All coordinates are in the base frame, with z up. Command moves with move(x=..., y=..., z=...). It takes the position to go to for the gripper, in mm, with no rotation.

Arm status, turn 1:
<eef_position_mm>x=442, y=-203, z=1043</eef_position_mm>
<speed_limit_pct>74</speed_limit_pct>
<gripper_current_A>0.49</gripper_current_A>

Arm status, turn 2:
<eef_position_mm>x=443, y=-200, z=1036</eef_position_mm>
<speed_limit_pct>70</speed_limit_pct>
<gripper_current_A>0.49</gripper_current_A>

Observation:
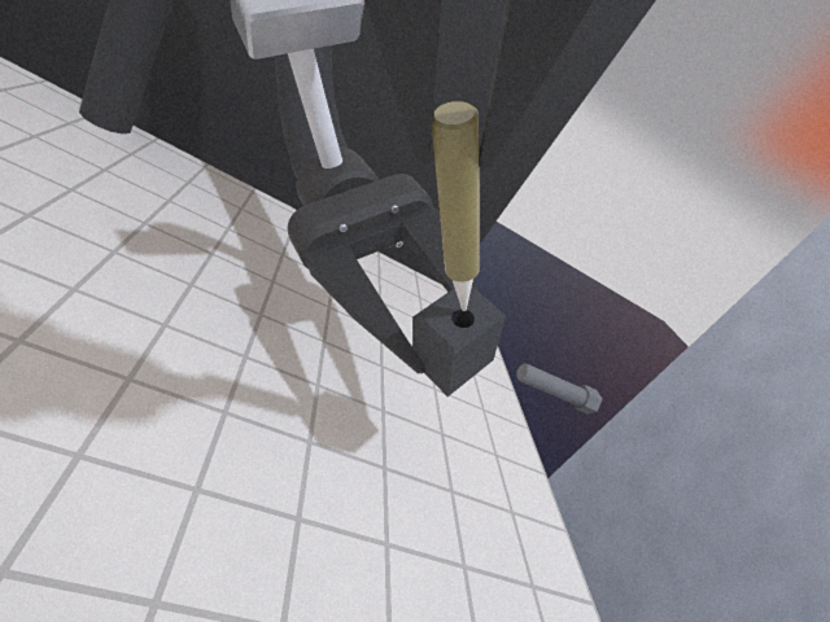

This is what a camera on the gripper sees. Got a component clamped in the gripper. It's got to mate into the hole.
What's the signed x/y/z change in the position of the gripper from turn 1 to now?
x=1, y=3, z=-7
